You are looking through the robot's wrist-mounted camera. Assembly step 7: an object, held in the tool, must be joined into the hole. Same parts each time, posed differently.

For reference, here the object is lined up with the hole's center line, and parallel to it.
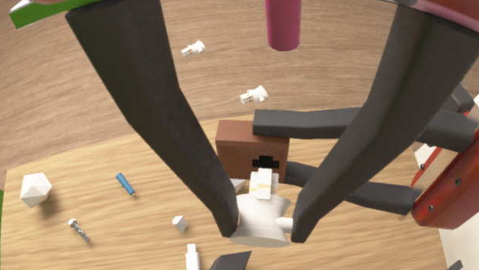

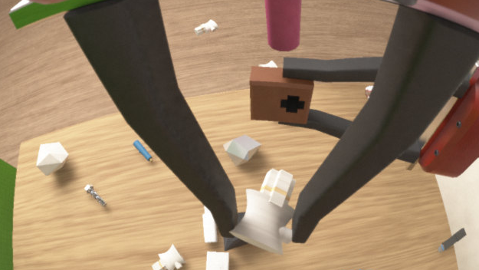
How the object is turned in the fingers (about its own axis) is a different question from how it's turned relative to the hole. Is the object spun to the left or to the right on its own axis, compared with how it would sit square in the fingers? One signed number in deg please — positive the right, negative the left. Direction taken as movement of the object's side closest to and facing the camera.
20

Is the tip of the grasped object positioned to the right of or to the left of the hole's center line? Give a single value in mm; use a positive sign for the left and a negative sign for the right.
5.3

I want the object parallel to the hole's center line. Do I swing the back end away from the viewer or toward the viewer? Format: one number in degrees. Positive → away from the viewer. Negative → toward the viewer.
-6

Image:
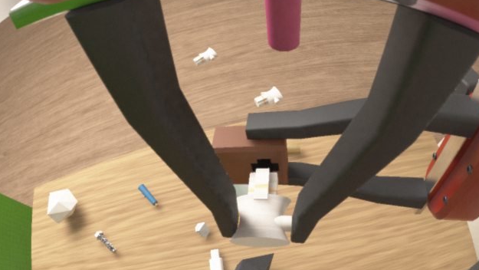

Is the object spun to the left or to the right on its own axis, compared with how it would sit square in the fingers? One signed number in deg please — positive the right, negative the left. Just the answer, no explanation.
-8

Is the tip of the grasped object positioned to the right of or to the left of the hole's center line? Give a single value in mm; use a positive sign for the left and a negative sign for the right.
0.1

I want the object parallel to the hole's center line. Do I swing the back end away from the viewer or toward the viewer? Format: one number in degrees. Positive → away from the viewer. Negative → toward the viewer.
0

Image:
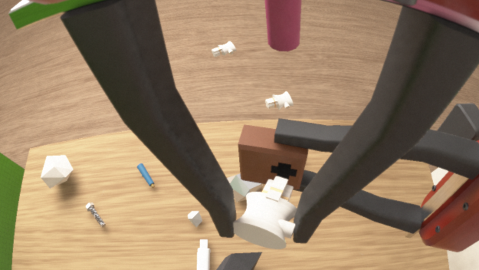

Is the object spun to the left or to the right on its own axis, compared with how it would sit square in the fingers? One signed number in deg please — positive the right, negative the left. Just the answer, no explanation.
3

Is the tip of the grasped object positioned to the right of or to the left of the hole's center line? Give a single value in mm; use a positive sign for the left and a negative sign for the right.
0.3

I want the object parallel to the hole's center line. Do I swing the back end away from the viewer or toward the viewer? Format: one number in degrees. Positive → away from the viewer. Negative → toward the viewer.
17

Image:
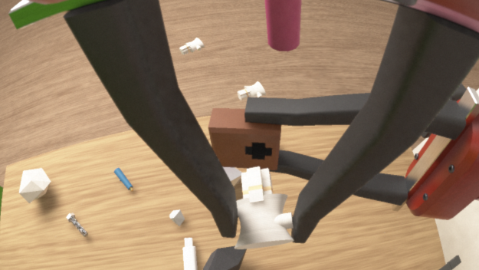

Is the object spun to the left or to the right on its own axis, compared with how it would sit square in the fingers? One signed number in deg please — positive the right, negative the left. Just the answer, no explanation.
-12

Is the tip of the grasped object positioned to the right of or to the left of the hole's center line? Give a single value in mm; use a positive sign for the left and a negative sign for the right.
0.2

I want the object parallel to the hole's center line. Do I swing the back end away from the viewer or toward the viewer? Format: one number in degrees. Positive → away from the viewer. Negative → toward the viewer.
-9

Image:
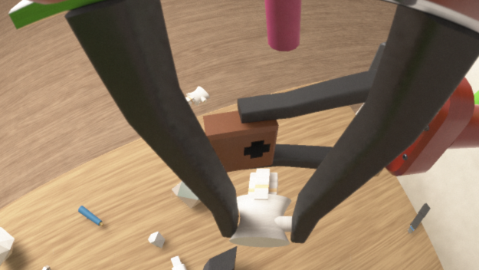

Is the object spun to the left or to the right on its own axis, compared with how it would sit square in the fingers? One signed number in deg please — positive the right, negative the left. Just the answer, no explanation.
-8

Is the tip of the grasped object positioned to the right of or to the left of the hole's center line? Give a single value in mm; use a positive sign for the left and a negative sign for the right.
0.3

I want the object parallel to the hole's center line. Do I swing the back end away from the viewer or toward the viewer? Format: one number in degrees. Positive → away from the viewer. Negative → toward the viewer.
4

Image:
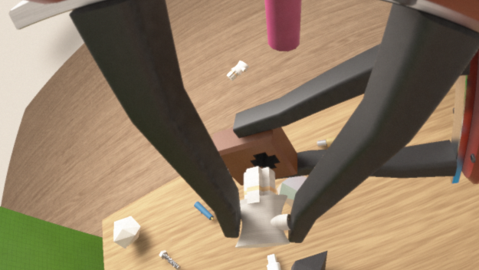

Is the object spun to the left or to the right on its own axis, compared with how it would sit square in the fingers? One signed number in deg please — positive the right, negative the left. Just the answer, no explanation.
-28

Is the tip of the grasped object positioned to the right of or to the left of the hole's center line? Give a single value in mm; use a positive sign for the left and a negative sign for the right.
2.7

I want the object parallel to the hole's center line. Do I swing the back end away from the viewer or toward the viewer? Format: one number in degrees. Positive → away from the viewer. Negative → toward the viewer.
-13

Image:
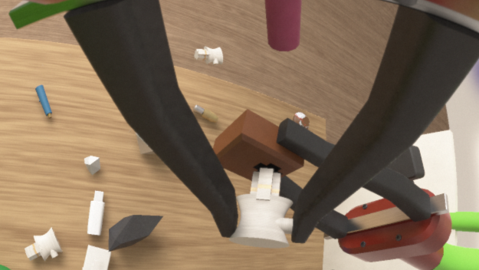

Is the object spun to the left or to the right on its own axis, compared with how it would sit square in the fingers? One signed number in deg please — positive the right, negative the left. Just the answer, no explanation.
-4

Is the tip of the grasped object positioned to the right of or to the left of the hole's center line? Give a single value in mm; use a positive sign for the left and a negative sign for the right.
-0.1

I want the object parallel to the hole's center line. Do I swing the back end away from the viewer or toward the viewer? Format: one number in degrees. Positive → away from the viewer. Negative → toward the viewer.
3
